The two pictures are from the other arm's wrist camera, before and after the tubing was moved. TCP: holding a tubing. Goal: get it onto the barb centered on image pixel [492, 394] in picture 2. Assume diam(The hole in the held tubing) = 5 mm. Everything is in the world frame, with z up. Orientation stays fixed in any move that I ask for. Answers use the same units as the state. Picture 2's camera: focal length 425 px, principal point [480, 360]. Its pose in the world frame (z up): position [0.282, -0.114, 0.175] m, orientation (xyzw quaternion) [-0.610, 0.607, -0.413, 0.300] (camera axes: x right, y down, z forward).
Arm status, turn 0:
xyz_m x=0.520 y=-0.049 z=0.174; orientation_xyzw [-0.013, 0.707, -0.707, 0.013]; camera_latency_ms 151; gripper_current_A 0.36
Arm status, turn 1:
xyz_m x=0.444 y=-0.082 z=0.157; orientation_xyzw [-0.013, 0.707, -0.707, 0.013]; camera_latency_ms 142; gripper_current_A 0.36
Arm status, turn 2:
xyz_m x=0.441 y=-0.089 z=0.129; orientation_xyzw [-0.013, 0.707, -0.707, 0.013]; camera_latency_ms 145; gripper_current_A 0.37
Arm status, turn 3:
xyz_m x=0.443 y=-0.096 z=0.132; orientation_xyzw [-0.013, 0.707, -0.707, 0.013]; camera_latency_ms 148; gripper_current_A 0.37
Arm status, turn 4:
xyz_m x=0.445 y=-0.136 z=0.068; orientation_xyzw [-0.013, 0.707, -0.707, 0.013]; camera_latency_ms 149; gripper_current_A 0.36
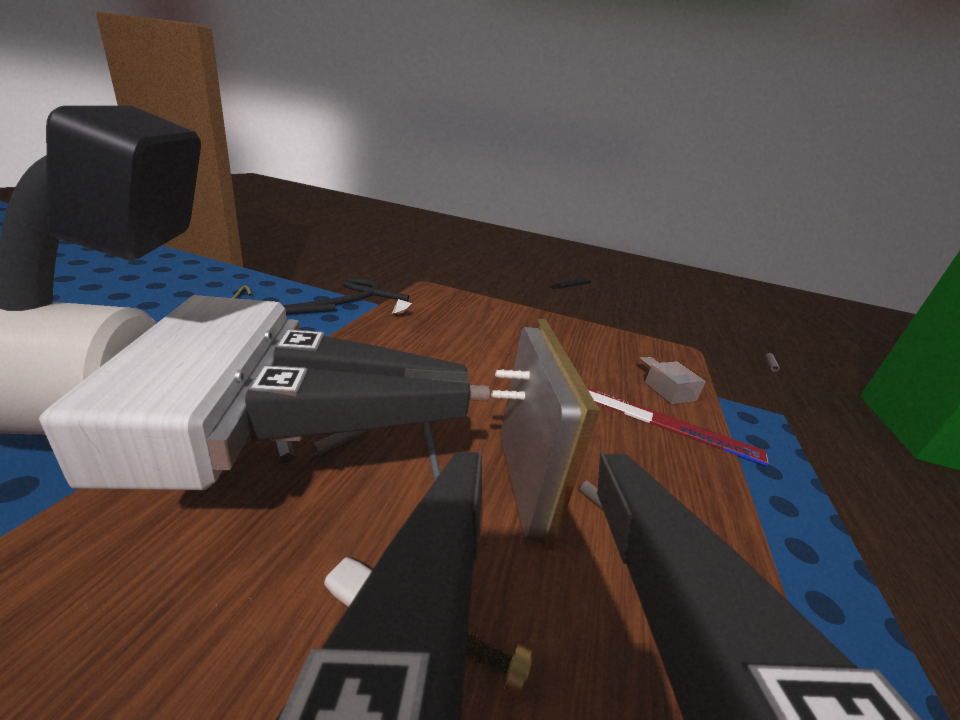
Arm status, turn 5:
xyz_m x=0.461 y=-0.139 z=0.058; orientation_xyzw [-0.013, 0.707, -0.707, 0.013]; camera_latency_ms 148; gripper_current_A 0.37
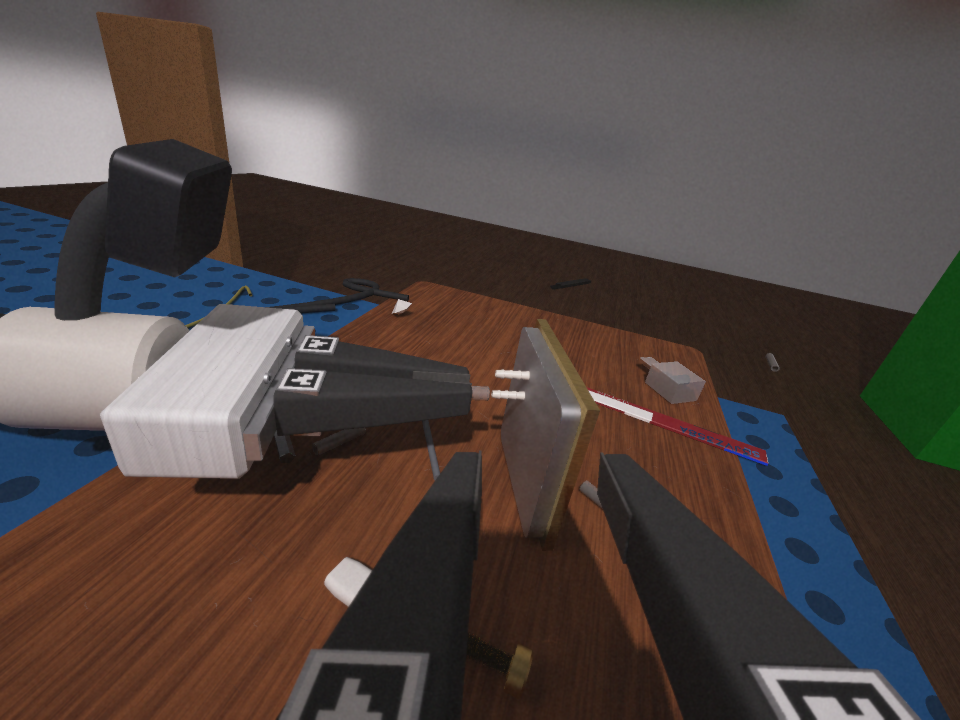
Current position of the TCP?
x=0.461 y=-0.139 z=0.058
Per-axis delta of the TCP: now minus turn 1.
x=0.017 y=-0.057 z=-0.099
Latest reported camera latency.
148 ms
